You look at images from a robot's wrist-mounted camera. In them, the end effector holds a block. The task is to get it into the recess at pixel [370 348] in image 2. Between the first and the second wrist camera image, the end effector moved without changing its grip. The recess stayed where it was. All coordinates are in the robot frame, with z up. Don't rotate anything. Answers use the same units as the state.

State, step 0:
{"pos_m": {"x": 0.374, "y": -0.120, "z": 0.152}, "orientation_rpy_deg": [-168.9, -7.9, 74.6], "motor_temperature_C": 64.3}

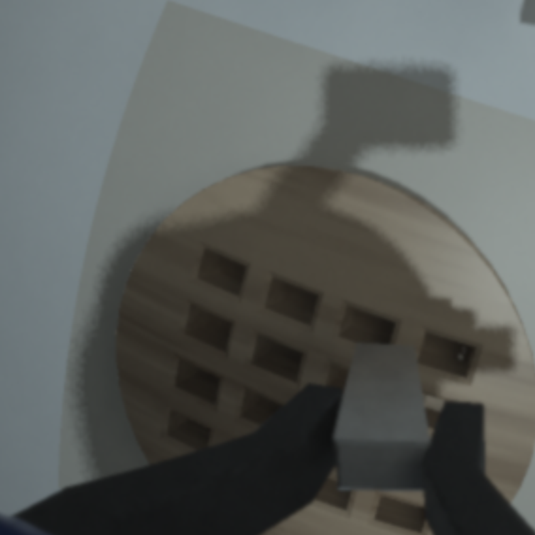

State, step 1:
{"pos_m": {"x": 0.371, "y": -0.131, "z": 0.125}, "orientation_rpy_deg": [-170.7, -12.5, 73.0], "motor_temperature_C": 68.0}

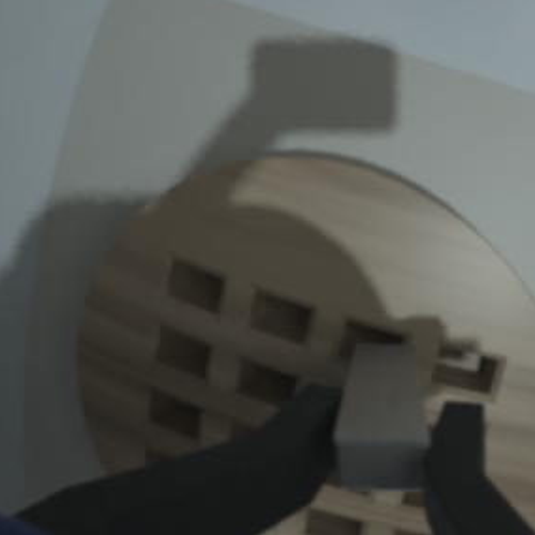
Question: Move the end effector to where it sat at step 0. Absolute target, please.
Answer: {"x": 0.374, "y": -0.120, "z": 0.152}

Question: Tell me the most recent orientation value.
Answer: [-170.7, -12.5, 73.0]
